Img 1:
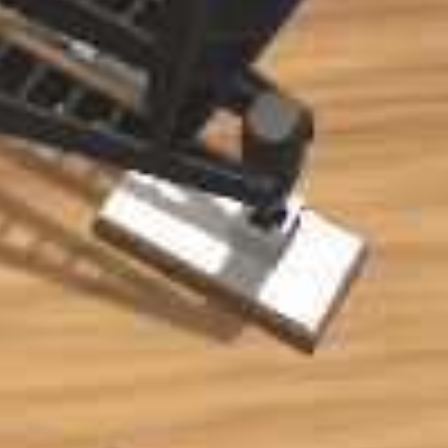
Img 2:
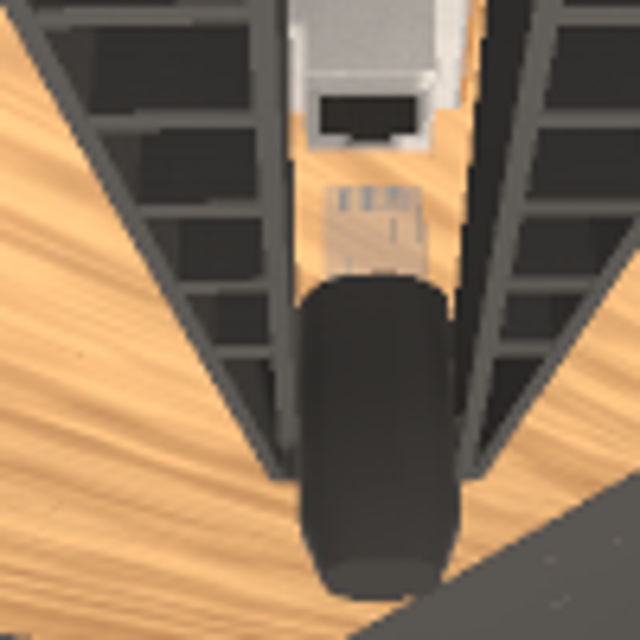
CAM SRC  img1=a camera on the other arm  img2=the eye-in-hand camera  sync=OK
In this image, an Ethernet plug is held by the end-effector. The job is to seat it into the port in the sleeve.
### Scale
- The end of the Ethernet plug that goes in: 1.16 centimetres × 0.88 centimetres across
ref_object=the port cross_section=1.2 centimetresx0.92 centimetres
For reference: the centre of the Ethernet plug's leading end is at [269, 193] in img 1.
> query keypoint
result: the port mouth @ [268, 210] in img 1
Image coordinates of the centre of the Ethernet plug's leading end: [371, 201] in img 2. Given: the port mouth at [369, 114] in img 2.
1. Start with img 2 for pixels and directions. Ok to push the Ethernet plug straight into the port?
Yes. It's lined up and straight, so guide it straight in.
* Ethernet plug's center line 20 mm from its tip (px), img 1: [271, 164]
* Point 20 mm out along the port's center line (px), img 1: [269, 183]
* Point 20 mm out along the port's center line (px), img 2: [372, 247]
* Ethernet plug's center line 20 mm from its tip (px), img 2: [375, 345]
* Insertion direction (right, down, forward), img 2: [-0.06, -0.87, 0.48]
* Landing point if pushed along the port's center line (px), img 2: [369, 114]
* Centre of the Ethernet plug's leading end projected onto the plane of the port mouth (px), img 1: [268, 210]
